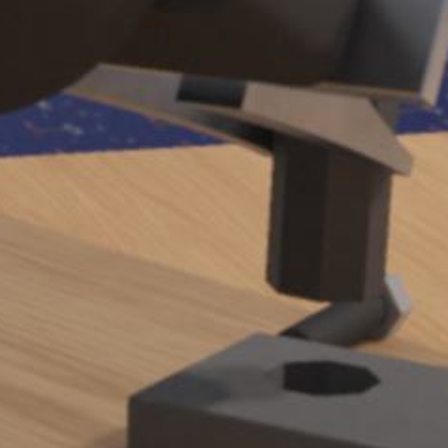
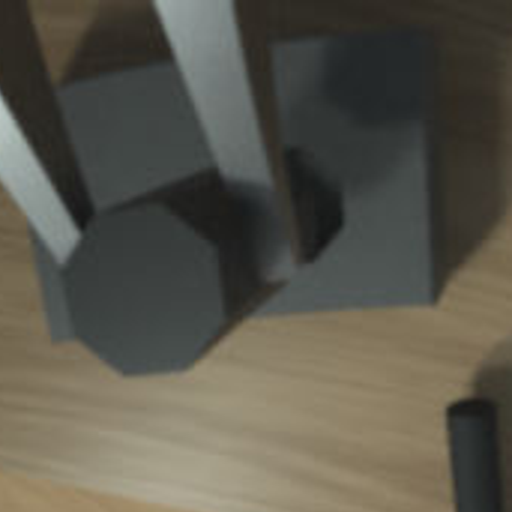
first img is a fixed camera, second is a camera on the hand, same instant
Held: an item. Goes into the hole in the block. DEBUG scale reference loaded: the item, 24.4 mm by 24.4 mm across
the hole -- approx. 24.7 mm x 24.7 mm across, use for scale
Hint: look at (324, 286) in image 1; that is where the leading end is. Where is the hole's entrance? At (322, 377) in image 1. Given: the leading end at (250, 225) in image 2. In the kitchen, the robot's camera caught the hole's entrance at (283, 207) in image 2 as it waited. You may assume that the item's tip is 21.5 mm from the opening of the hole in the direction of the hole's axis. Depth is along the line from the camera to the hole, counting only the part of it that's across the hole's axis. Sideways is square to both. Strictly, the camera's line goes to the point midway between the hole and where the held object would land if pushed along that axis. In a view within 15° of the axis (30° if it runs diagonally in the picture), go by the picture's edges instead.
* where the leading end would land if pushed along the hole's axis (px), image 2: (283, 206)
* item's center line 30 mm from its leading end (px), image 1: (333, 155)
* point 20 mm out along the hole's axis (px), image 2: (252, 225)
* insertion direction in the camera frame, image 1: [0.01, 0.97, 0.24]

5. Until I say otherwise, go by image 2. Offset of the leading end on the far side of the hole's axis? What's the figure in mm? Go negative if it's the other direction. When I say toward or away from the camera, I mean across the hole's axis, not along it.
-0.1
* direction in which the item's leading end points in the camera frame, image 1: [-0.02, 0.97, 0.26]

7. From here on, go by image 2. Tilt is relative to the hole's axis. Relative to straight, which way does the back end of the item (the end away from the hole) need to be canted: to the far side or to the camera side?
Camera side

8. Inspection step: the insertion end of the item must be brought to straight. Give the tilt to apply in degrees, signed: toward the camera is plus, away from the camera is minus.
-2°
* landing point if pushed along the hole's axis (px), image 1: (321, 378)
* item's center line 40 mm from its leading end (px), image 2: (157, 282)
